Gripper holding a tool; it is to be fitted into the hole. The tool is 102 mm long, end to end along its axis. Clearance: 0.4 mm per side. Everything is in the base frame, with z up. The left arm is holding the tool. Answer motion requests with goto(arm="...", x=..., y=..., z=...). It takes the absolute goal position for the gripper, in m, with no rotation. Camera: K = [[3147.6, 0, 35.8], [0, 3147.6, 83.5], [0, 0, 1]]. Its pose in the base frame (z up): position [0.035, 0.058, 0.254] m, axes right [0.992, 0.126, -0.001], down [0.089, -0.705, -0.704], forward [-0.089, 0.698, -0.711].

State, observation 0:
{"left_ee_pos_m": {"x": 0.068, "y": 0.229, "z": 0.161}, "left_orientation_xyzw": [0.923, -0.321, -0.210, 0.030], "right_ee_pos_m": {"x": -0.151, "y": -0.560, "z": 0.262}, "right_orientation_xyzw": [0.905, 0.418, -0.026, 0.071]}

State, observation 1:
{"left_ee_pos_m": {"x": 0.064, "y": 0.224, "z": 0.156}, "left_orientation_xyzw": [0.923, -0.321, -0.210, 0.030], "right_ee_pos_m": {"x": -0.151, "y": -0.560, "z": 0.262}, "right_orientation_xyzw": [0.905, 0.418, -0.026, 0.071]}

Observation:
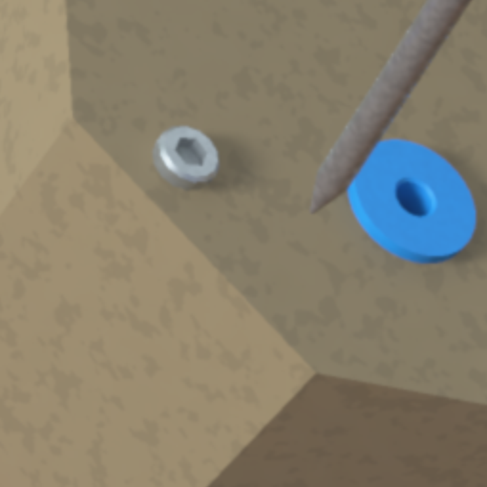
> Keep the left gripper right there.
goto(arm="left", x=0.064, y=0.224, z=0.156)
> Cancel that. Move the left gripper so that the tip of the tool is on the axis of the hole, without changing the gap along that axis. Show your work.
Now at {"x": 0.064, "y": 0.224, "z": 0.156}
Move by {"x": 0.014, "y": 0.016, "z": -0.005}
x: 0.064 + 0.014 = 0.078
y: 0.224 + 0.016 = 0.240
z: 0.156 - 0.005 = 0.151
Answer: goto(arm="left", x=0.078, y=0.240, z=0.151)
